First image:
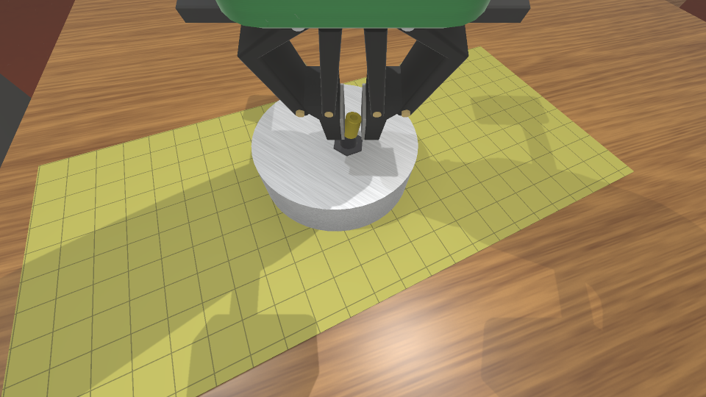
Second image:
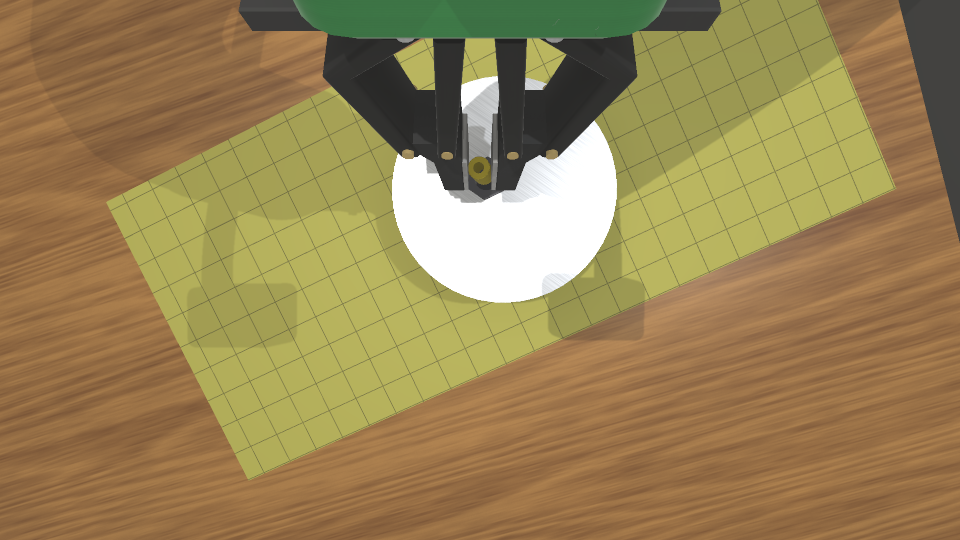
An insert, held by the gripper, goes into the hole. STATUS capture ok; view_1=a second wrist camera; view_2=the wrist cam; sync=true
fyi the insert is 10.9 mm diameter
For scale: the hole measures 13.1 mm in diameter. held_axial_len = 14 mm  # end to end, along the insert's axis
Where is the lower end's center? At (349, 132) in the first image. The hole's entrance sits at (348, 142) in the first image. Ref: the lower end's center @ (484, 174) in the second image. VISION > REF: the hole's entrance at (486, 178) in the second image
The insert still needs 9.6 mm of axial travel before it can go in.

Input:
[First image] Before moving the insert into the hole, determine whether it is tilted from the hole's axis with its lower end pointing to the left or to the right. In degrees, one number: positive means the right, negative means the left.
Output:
-9.6

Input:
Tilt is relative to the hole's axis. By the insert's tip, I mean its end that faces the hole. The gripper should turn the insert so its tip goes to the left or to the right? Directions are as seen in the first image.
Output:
So the tip goes to the right.
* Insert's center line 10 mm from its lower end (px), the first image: (352, 122)
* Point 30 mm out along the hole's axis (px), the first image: (349, 109)
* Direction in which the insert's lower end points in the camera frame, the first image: [-0.20, 0.49, 0.85]
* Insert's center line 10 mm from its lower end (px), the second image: (480, 169)
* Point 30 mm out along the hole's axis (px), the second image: (485, 164)
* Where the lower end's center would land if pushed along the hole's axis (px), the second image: (484, 178)
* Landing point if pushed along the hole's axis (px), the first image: (349, 142)

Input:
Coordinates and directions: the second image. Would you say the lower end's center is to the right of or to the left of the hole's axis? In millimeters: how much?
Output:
0.9 mm left

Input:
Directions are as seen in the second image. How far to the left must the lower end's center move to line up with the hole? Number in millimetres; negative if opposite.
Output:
-0.9
